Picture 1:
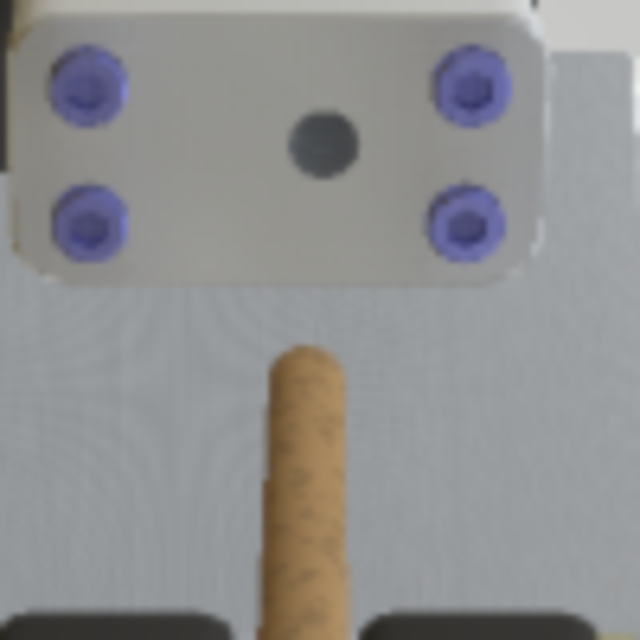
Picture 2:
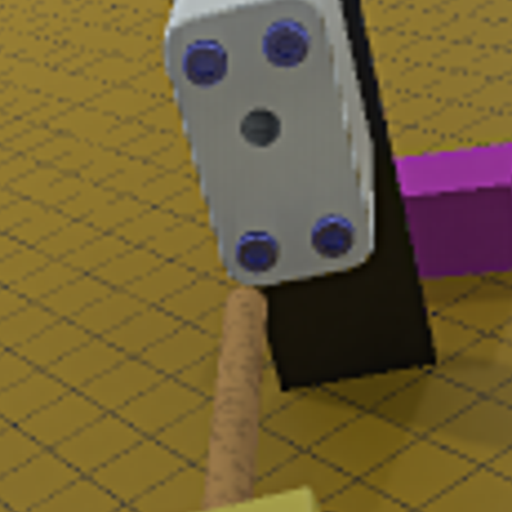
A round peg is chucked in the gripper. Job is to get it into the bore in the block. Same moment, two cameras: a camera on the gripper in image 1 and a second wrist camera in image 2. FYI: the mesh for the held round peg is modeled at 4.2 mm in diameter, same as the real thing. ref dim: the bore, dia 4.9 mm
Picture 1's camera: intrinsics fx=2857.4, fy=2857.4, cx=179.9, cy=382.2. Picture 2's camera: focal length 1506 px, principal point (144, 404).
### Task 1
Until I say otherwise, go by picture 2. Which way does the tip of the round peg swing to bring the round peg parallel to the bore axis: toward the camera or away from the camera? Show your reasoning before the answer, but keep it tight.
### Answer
If it were straight, the round peg would be seen about 29° from end-on
It's seen about 32° from end-on
Its back end leans 32 - 29 = 3° away from the camera, so its tip points toward the camera
Answer: Away
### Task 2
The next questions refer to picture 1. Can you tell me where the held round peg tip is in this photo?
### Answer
(306, 380)
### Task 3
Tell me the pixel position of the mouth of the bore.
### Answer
(324, 145)
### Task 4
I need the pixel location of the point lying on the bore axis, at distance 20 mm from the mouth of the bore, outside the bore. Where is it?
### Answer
(339, 255)
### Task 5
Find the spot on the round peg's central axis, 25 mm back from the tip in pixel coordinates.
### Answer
(303, 598)
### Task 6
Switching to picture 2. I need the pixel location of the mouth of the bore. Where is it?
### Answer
(260, 127)
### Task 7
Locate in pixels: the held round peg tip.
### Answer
(246, 304)
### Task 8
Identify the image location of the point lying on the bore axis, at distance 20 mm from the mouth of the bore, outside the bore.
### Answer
(252, 198)
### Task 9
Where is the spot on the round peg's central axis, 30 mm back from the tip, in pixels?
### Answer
(229, 491)
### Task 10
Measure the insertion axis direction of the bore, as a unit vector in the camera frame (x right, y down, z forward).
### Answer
[0.11, -0.54, 0.83]
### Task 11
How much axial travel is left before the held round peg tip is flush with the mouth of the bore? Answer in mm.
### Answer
39.0 mm
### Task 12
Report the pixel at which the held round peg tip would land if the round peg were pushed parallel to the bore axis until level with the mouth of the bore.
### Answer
(264, 149)
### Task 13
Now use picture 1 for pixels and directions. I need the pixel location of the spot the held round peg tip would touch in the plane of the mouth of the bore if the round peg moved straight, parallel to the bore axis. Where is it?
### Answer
(283, 141)
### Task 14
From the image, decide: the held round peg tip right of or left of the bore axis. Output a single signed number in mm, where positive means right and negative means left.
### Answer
-2.7
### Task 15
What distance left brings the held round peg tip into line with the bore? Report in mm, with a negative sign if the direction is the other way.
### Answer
-2.7
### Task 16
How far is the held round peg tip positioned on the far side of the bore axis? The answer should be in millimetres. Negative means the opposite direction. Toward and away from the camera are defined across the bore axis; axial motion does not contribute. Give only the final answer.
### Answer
-0.6
